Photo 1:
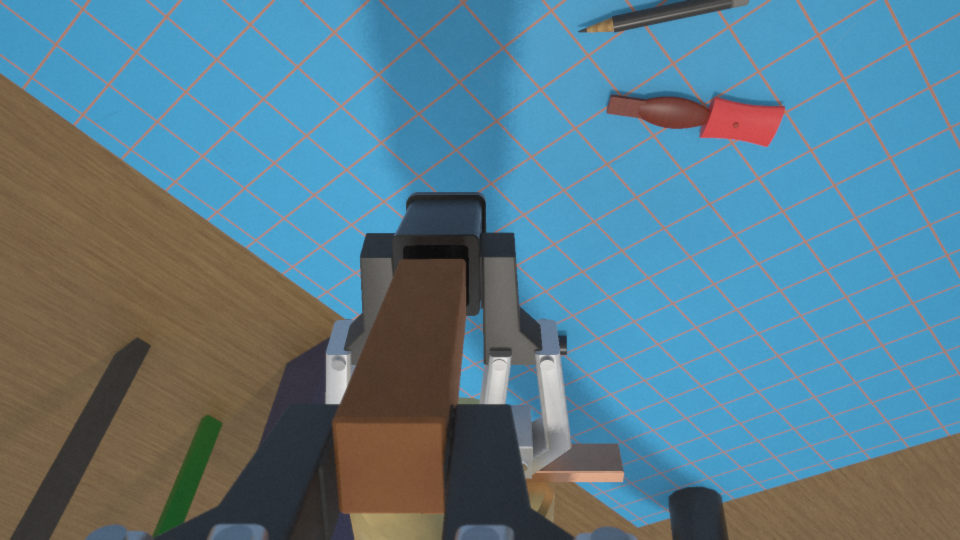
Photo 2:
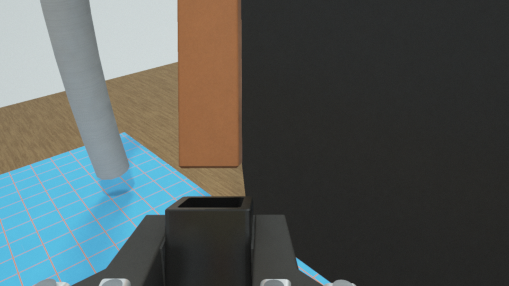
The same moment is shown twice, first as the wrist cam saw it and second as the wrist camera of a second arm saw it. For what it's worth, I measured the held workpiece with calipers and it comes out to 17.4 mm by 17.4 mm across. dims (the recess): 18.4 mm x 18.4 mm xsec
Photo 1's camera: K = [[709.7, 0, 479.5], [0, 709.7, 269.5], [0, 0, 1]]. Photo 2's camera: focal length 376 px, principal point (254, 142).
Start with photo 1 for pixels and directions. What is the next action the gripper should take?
It's lined up and straight, so push it straight in.
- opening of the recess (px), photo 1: (436, 276)
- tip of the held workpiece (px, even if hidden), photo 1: (433, 289)
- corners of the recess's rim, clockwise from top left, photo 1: (402, 245), (468, 245), (469, 306), (405, 306)
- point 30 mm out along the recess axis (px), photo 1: (427, 315)
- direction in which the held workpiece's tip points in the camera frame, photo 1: [0.02, -0.31, 0.95]
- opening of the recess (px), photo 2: (212, 202)
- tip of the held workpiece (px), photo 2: (212, 166)
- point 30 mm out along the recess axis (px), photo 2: (212, 104)
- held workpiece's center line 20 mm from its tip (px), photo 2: (212, 101)
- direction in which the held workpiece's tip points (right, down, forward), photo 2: [0.01, 1.00, 0.01]
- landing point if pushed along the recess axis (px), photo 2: (212, 202)
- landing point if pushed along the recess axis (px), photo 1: (436, 276)
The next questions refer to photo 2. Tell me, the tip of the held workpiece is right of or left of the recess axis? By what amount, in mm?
0 mm
